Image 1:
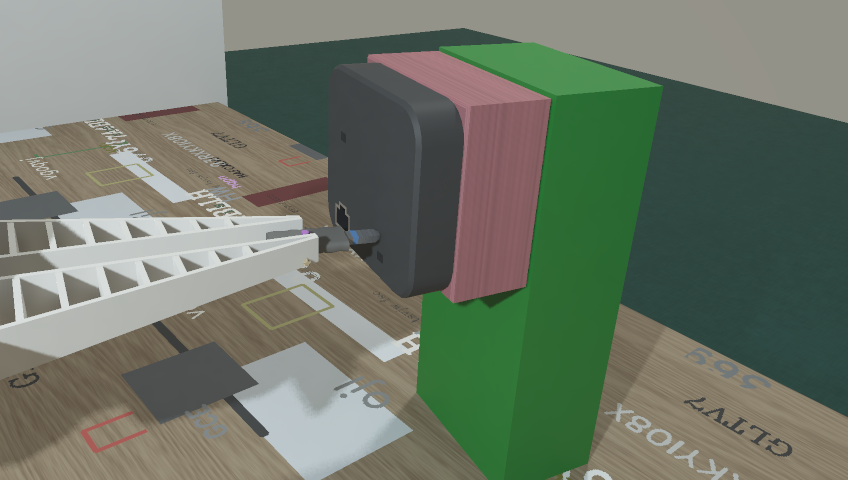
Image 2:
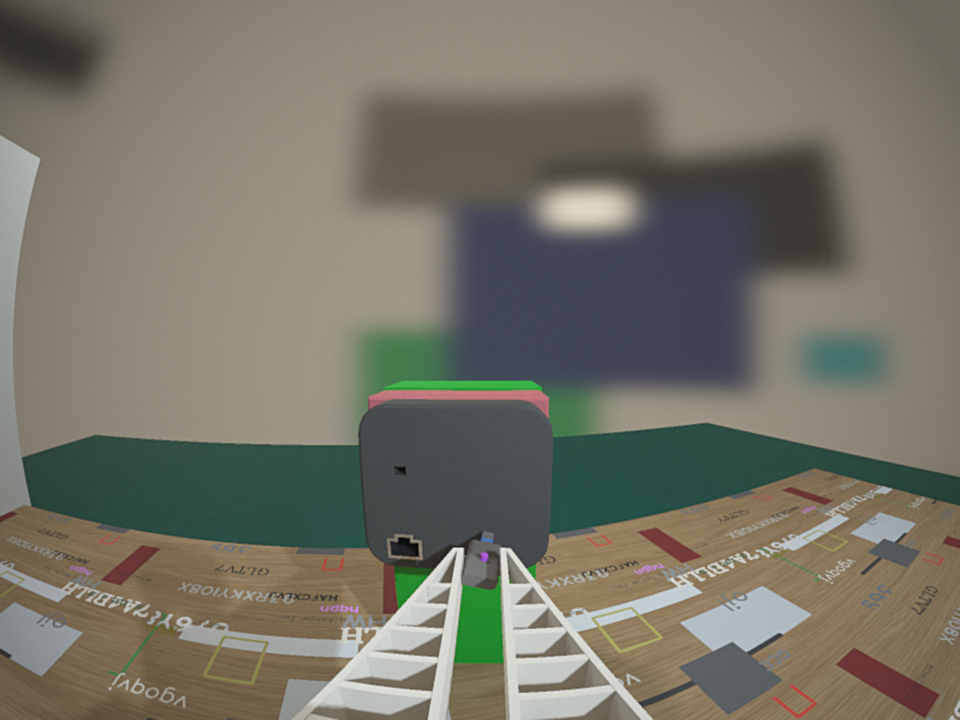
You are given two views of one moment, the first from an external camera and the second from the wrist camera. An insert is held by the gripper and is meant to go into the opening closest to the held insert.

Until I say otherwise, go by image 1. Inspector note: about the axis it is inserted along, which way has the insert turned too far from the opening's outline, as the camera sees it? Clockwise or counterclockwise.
clockwise
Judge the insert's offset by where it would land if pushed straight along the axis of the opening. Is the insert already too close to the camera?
Yes
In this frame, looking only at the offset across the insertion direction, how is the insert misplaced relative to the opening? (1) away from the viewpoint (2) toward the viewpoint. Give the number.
2
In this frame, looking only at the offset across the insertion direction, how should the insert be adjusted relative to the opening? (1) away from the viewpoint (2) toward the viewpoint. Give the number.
1
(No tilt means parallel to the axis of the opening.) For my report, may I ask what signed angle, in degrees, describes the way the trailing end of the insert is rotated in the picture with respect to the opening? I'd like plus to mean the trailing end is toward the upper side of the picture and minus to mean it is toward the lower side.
+4°
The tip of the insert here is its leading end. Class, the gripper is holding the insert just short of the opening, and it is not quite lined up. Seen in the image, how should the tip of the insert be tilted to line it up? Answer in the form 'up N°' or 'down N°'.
up 4°
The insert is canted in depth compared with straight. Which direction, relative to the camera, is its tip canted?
Toward the camera
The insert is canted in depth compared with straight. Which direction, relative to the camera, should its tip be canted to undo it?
Away from the camera
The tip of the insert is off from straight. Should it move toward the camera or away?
away
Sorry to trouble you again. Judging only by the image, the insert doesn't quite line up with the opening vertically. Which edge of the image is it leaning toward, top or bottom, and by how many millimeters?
Top, 7.8 mm
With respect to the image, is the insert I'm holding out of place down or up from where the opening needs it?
up
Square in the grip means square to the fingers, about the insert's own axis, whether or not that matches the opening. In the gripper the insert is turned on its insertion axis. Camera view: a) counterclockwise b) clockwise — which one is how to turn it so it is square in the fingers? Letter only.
a
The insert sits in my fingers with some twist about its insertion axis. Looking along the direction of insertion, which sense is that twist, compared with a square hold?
Clockwise
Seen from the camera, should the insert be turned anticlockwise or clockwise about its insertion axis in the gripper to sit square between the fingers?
Anticlockwise
